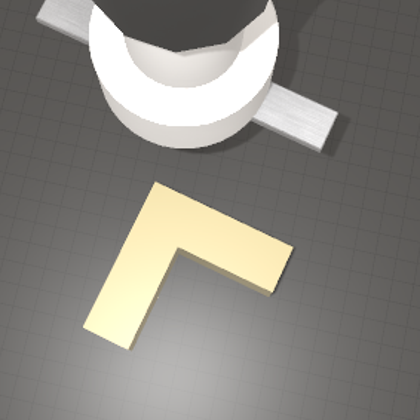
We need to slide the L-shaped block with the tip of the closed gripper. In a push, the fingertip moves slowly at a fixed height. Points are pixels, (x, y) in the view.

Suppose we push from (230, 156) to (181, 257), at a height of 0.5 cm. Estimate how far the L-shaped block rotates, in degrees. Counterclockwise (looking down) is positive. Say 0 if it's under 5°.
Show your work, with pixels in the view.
In the view, it goes mostly down.
The center of mass is at (179, 260).
The push's line passes through the center of mass.
Pushing down, through the center of mass, slides it with almost no turn.
Answer: 0
